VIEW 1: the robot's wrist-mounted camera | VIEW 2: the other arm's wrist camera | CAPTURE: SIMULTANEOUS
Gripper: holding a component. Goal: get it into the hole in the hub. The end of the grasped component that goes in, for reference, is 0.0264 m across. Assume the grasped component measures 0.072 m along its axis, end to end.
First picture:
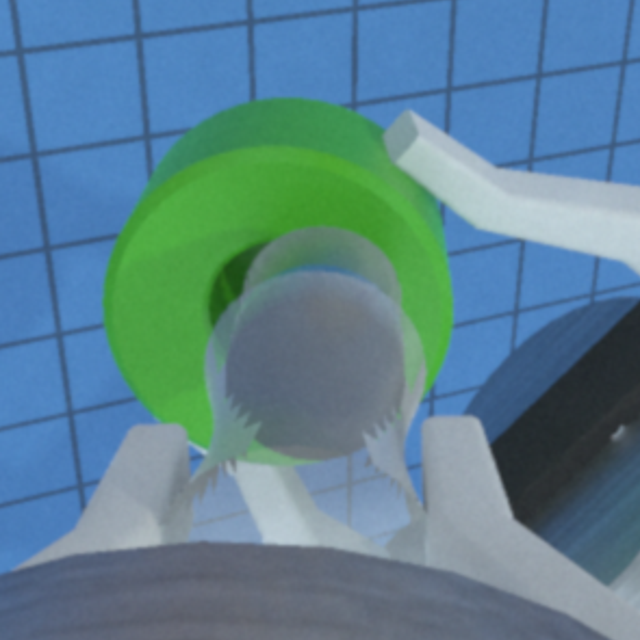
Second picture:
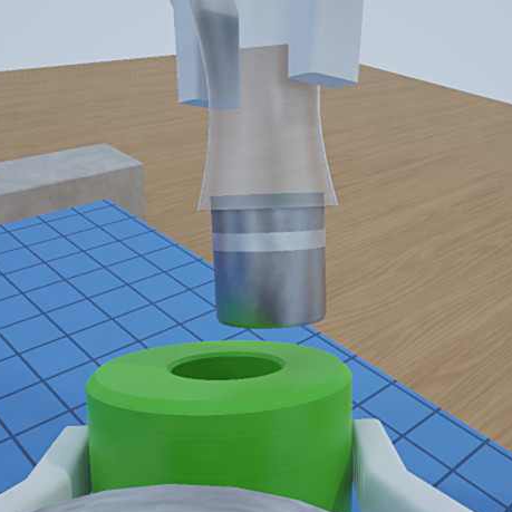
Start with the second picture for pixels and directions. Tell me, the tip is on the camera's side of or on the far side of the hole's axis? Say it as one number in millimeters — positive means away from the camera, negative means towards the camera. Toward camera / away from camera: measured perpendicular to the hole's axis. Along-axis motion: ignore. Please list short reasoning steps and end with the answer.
The second picture: tip at (271, 318), hole at (226, 364)
The first picture: tip at (322, 296), hole at (283, 312)
Let g be the gap along the axis, d the offset away from the second picture's camera, and s the offset to the right in the second picture
s ≈ 11.0 mm
In the second picture it looks 10.6 mm out along the axis: 0.97 g + 0.24 d - 0.01 s = 10.6
In the first picture it looks 6.0 mm across the axis (right is positive): -0.87 d + 0.5 s = 6.0
Solving: g = 11.2 mm, d = -0.6 mm
Answer: -0.6

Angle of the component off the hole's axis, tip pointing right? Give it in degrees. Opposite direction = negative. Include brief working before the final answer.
Tip at (271, 318)
50 mm back along its center line: (264, 101)
If it were straight, that would be at (267, 102)
The difference has a component of 3.1 px left
At about 4.39 px/mm, that's 3.1 / 4.39 = 0.7 mm
Its back end leans asin(0.7 / 50) = 1° that way, so its tip points right
Answer: 1

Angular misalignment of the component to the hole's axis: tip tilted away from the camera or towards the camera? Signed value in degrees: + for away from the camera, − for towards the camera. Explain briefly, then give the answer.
Tip at (271, 318)
50 mm back along its center line: (264, 101)
If it were straight, that would be at (267, 102)
The difference has a component of 0.5 px towards the camera
At about 0.77 px/mm, that's 0.5 / 0.77 = 0.6 mm
Its back end leans asin(0.6 / 50) = 1° that way, so its tip points away from the camera
Answer: 1
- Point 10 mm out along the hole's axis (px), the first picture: (279, 337)
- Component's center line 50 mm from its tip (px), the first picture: (307, 461)
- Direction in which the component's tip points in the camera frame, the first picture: [-0.02, -0.33, 0.94]
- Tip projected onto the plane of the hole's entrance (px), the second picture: (272, 363)
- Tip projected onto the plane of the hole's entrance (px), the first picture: (325, 270)
